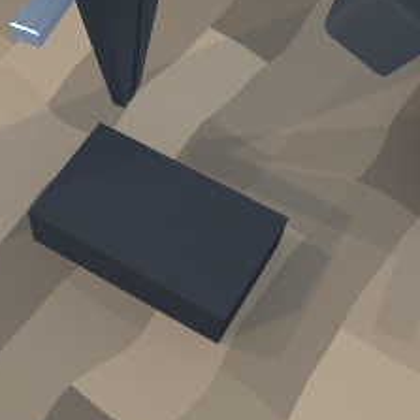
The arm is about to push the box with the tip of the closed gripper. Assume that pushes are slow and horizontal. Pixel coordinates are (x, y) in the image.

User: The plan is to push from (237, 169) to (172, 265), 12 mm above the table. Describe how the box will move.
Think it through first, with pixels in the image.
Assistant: In the image, it goes mostly down.
The center of mass is at (156, 229).
The push's line passes right of the center of mass.
Pushing down, right of the center of mass, turns it clockwise.
Answer: It slides, and turns clockwise by about 40° (seen from above).
